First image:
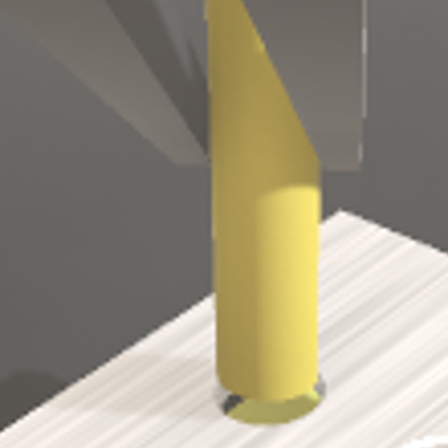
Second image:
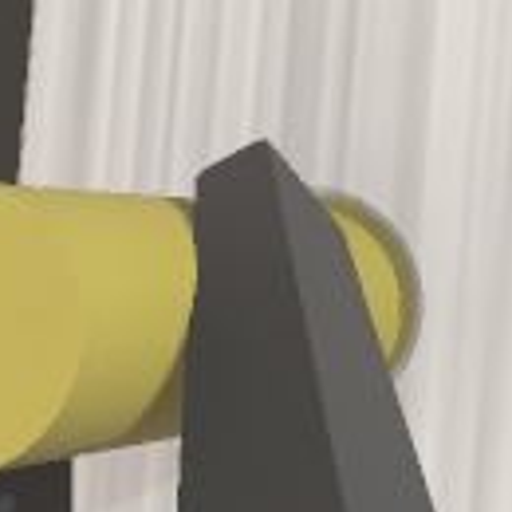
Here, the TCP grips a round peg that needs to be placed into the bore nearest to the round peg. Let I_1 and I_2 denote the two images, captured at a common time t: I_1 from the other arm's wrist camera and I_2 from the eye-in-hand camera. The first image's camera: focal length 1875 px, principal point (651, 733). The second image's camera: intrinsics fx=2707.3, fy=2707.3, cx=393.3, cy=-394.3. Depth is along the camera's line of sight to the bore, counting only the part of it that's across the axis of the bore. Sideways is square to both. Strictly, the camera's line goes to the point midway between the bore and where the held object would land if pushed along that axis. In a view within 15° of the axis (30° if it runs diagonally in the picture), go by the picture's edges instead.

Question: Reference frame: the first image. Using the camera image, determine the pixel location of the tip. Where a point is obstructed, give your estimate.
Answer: (267, 375)
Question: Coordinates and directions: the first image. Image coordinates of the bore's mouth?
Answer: (269, 391)
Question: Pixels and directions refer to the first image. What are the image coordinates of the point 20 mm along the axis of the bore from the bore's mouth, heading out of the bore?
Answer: (249, 239)
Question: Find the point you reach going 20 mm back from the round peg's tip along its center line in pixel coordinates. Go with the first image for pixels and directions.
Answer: (265, 212)
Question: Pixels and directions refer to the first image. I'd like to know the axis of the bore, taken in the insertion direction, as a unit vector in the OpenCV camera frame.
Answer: [-0.04, 0.69, 0.72]
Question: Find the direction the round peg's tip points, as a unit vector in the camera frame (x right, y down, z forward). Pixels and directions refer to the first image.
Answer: [-0.12, 0.76, 0.64]
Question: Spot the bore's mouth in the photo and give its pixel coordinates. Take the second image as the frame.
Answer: (315, 300)
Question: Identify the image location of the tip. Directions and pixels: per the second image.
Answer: (304, 308)
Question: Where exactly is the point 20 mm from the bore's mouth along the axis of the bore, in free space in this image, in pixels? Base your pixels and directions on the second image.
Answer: (199, 361)
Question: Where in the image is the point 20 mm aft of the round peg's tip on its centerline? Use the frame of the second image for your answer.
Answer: (195, 314)
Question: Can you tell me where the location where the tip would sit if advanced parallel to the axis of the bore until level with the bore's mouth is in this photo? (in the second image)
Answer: (316, 302)
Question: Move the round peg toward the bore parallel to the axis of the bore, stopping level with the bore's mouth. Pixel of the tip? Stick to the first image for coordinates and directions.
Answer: (269, 392)
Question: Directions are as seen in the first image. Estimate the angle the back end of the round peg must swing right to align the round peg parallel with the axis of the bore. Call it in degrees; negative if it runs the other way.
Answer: -6.2
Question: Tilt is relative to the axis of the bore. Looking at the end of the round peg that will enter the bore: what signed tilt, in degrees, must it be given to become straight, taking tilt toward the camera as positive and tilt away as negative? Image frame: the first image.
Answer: -5.2°
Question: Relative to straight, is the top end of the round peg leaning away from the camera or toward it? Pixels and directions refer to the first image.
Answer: It leans 5.2 degrees away from the camera.
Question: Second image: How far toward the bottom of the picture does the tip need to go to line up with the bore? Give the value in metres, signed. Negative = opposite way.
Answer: -0.0001
